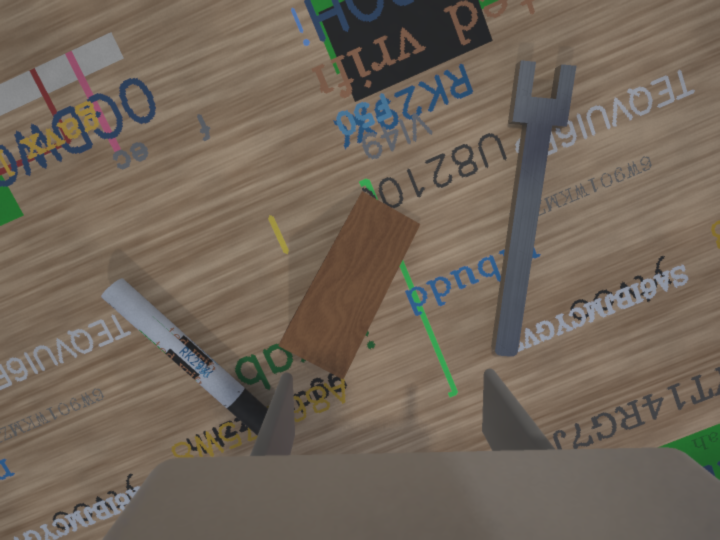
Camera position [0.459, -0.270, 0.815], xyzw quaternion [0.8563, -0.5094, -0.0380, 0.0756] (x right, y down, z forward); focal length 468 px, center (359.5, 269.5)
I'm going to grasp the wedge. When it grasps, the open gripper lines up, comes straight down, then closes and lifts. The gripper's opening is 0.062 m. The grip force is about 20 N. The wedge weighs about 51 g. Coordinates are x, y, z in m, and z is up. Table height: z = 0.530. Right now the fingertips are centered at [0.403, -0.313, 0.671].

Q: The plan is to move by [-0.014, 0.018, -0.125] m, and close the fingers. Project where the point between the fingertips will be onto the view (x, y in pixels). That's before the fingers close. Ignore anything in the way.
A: [336, 314]

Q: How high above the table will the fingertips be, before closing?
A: 0.016 m

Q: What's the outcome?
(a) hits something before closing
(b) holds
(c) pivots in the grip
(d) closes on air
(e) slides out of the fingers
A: b

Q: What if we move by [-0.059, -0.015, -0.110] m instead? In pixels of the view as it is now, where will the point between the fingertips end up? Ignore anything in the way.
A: [347, 413]

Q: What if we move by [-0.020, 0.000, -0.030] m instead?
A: [358, 410]

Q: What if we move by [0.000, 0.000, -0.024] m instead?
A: [383, 375]

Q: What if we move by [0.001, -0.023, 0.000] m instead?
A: [449, 429]

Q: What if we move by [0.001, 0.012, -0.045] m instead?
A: [356, 341]

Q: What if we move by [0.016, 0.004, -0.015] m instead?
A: [397, 341]

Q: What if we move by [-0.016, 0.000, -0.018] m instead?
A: [364, 416]

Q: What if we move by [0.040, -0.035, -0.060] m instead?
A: [489, 303]
